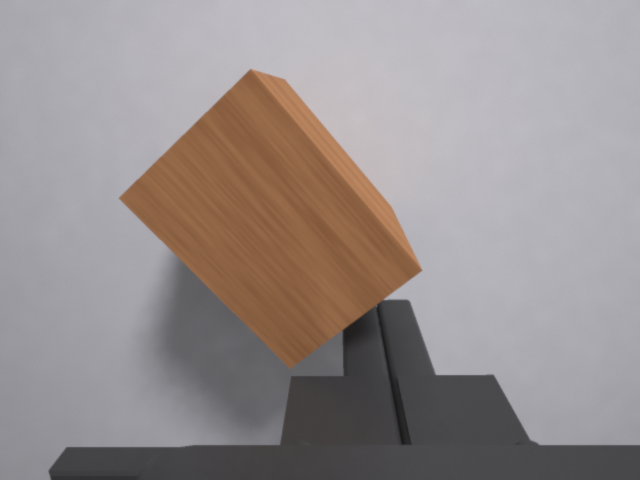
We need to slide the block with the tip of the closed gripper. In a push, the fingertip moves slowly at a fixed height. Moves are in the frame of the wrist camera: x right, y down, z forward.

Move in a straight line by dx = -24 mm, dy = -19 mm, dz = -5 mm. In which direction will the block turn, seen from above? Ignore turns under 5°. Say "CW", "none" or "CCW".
CW

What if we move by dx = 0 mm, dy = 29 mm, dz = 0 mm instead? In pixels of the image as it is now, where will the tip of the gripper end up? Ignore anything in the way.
(375, 424)
